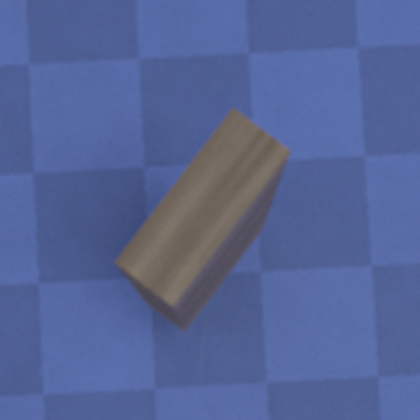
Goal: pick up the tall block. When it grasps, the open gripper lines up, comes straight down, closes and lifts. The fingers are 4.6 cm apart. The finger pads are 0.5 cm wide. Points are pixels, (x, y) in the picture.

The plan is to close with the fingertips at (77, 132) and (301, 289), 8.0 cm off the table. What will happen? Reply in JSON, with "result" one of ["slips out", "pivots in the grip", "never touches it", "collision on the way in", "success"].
{"result": "never touches it"}
